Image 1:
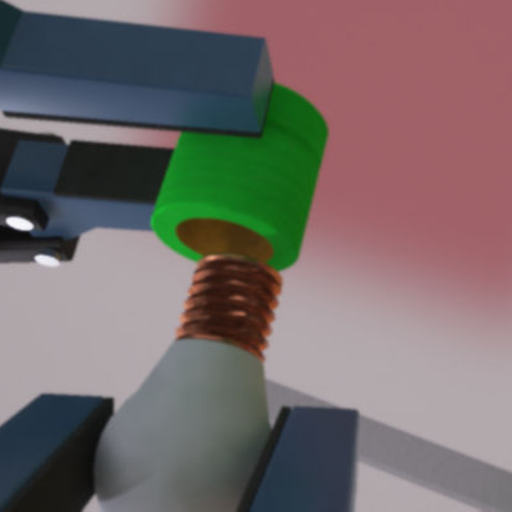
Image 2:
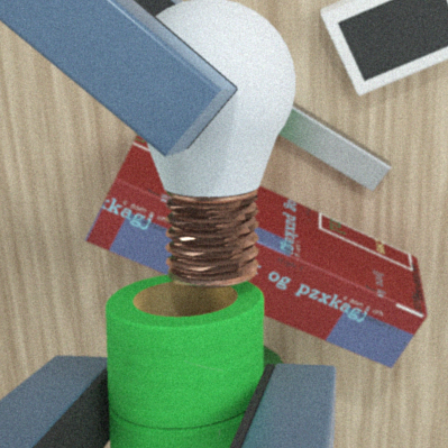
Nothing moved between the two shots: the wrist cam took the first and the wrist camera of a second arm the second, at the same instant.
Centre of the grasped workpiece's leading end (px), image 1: (240, 271)
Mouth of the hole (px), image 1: (224, 242)
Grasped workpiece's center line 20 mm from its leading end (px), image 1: (206, 397)
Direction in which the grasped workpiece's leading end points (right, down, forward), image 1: [0.16, -0.83, 0.53]
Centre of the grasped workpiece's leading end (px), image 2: (212, 274)
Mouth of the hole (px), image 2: (186, 297)
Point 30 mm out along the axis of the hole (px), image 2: (183, 100)
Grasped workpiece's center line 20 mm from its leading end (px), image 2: (211, 146)
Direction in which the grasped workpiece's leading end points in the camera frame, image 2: [-0.03, 0.98, 0.18]
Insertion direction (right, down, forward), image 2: [-0.03, 0.98, 0.18]
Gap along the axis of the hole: 3 mm
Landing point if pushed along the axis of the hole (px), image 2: (213, 291)
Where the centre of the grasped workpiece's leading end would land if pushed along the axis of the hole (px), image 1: (245, 254)
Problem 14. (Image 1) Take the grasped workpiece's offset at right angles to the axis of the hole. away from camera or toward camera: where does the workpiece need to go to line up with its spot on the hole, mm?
toward camera, 3 mm
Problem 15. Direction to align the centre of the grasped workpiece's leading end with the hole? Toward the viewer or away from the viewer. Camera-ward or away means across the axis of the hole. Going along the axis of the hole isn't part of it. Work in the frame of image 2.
Toward
